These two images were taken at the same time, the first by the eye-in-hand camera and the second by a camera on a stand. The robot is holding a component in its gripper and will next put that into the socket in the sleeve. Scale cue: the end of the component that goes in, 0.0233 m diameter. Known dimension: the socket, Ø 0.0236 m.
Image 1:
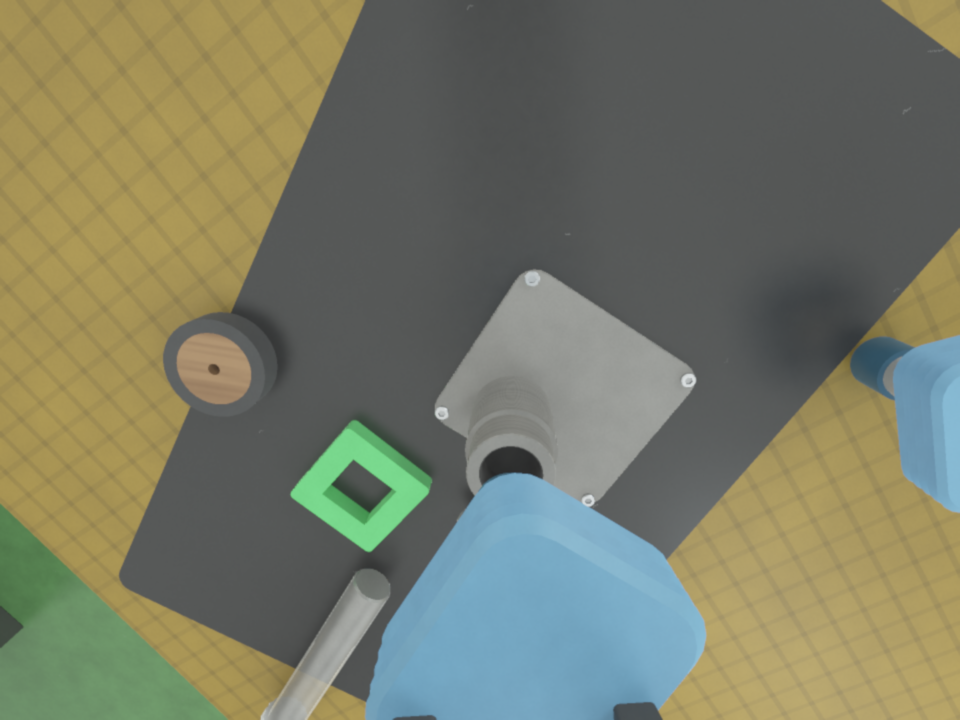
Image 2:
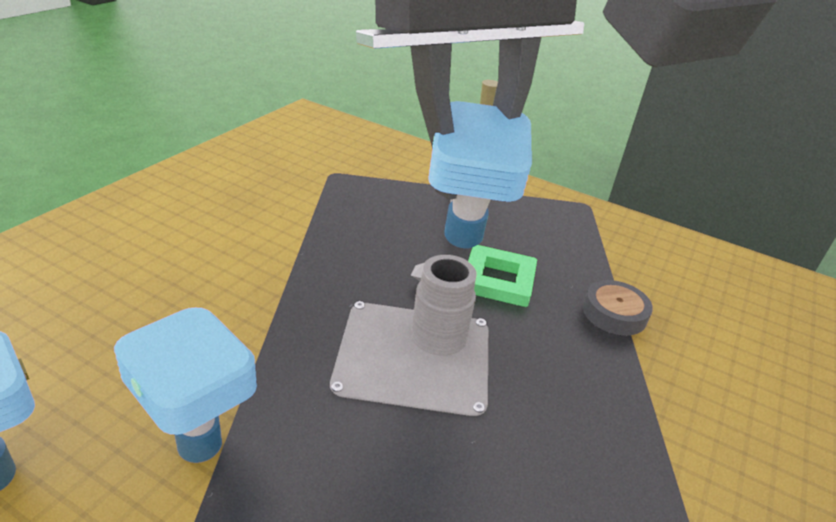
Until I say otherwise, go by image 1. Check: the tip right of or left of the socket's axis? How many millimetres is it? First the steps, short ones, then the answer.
Tip at (510, 505), socket at (510, 474)
Gap along the axis ≈ 31.8 mm
Pushed straight in, it lands at (510, 456)
Its miss has a component of 0.3 px left
Scale that way ≈ 2.61 px/mm
Offset = 0.3 / 2.61 = 0.1 mm
So: left, 0.1 mm
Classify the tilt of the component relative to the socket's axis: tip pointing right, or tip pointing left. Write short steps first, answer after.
Tip at (510, 505)
50 mm back along its center line: (524, 607)
If it were straight, that would be at (508, 630)
The difference has a component of 15.4 px right
At about 4.34 px/mm, that's 15.4 / 4.34 = 3.5 mm
Its tail end leans asin(3.5 / 50) = 4° that way, so its tip points left
So: left
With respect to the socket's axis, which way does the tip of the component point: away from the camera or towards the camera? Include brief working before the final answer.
If it were straight, the component would be seen about 34° from end-on
It's seen about 27° from end-on
Its tail end leans 34 - 27 = 7° towards the camera, so its tip points away from the camera
So: away
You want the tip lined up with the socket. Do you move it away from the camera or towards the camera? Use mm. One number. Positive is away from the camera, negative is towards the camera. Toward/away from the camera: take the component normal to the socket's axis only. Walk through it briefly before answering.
Image 1: tip at (510, 505), socket at (510, 474)
Image 2: tip at (463, 235), socket at (449, 270)
Let g be the gap along the axis, d the offset away from image 1's camera, and s the offset to the right in image 1
s ≈ -0.1 mm
In image 1 it looks 9.6 mm out along the axis: 0.52 g + 0.86 d = 9.6
In image 2 it looks 21.9 mm out along the axis: 0.81 g + 0.49 d - 0.34 s = 21.9
Solving: g = 31.9 mm, d = -8.1 mm
So: 8.1
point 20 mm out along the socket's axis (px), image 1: (510, 505)
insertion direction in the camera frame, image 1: [0.06, -0.32, 0.95]
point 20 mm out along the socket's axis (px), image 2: (454, 244)
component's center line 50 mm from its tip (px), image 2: (477, 167)
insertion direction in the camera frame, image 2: [-0.10, 0.80, 0.59]
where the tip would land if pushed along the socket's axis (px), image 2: (456, 277)
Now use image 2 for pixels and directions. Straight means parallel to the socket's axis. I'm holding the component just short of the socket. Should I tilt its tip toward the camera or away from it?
Toward the camera.
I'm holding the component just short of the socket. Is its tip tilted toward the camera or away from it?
Away from the camera.
